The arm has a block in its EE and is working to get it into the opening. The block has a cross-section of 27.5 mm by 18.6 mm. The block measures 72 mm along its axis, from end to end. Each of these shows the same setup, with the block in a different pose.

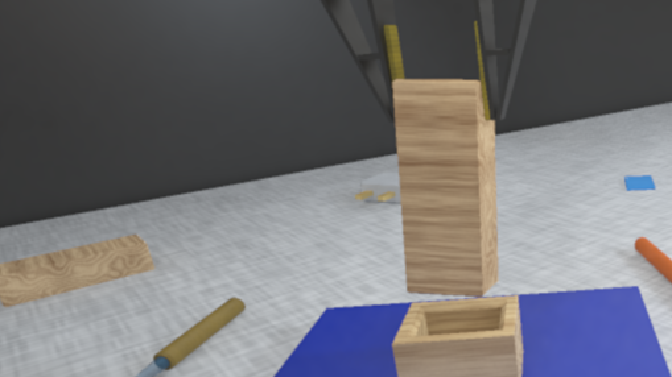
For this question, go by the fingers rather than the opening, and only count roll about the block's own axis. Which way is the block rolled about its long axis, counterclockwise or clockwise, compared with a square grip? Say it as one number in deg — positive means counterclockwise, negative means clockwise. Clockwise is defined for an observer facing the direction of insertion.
0
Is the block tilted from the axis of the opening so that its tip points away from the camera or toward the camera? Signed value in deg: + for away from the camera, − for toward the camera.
-6
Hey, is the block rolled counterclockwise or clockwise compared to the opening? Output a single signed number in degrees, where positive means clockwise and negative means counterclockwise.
+12
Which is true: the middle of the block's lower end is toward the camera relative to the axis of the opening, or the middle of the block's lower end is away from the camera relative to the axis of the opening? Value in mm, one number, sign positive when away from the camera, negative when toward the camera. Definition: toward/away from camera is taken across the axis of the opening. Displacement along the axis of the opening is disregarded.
+0.2

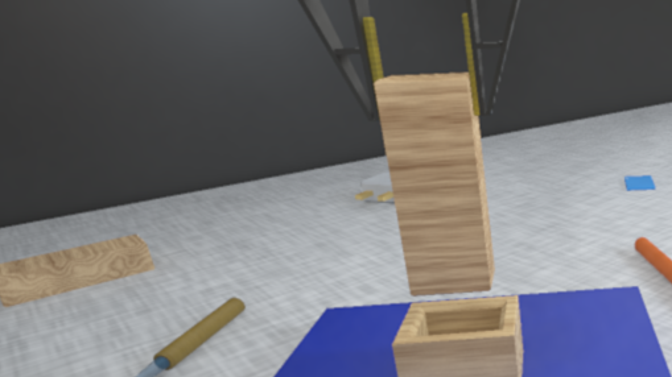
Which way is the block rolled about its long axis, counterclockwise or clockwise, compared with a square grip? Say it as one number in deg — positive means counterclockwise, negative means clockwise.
0
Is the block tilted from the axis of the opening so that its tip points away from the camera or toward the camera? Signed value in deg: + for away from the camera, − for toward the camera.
0
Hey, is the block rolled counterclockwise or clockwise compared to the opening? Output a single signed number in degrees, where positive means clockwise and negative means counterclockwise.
0
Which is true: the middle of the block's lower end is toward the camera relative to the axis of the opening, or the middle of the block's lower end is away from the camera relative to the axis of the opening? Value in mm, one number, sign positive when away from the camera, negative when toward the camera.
0.0
